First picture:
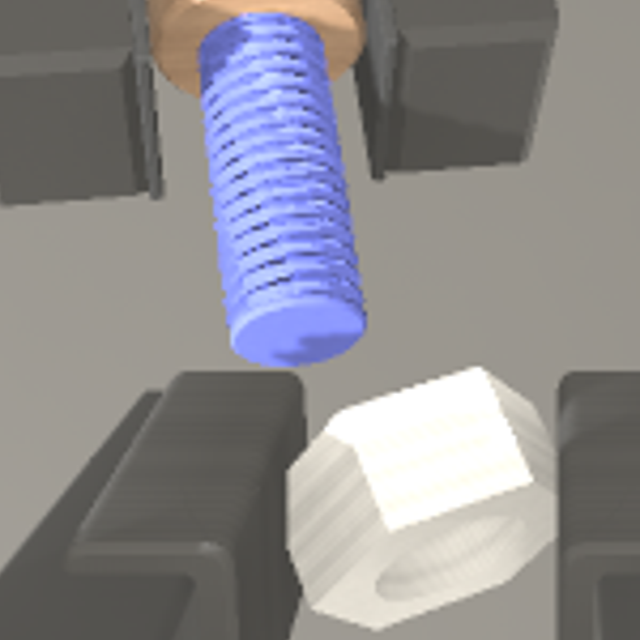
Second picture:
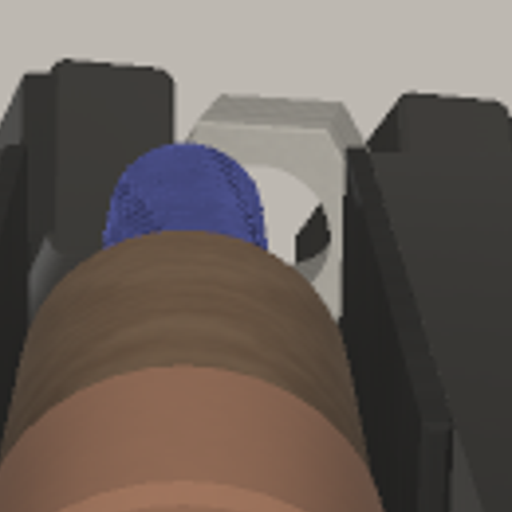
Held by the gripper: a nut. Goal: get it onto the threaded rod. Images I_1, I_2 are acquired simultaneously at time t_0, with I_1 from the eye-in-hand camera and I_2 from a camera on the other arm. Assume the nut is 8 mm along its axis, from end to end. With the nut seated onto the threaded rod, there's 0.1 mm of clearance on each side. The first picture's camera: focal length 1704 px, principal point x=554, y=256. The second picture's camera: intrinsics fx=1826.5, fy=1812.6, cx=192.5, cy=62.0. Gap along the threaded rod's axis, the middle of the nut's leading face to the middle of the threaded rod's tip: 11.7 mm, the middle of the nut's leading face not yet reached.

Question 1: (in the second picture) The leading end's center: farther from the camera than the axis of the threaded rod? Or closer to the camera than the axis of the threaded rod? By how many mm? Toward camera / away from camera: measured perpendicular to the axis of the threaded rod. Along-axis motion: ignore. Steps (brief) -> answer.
The second picture: leading end at x=258, y=234, threaded rod at x=185, y=212
The first picture: leading end at x=402, y=444, threaded rod at x=299, y=336
Let g be the gap along the axis, d the offset away from the second picture's camera, and s the offset to the right in the second picture
s ≈ 4.8 mm
In the second picture it looks -1.5 mm out along the axis: 0.33 g - 0.94 d + 0.06 s = -1.5
In the first picture it looks 7.9 mm out along the axis: 0.88 g - 0.46 d + 0.06 s = 7.9
Solving: g = 11.8 mm, d = 6.0 mm
Final answer: farther, 6.0 mm
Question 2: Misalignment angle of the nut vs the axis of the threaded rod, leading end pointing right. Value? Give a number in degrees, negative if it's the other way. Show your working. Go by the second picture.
Leading end at x=258, y=234
10 mm back along its center line: x=282, y=194
If it were straight, that would be at x=253, y=189
The difference has a component of 28.2 px right
At about 13.11 px/mm, that's 28.2 / 13.11 = 2.2 mm
Its tail end leans asin(2.2 / 10) = 13° that way, so its leading end points left
Final answer: -13
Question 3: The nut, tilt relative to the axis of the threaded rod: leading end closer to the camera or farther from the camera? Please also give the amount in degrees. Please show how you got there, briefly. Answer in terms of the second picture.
Leading end at x=258, y=234
10 mm back along its center line: x=282, y=194
If it were straight, that would be at x=253, y=189
The difference has a component of 5.3 px farther from the camera
At about 12.35 px/mm, that's 5.3 / 12.35 = 0.4 mm
Its tail end leans asin(0.4 / 10) = 2° that way, so its leading end points closer to the camera
Final answer: closer, 2°
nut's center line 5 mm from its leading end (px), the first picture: x=430, y=510
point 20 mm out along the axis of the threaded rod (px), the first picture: x=336, y=606
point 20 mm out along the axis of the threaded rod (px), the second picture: x=186, y=124
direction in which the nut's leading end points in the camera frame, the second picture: [-0.22, 0.22, -0.95]
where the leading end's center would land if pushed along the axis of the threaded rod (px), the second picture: x=265, y=296
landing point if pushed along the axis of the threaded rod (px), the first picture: x=377, y=288
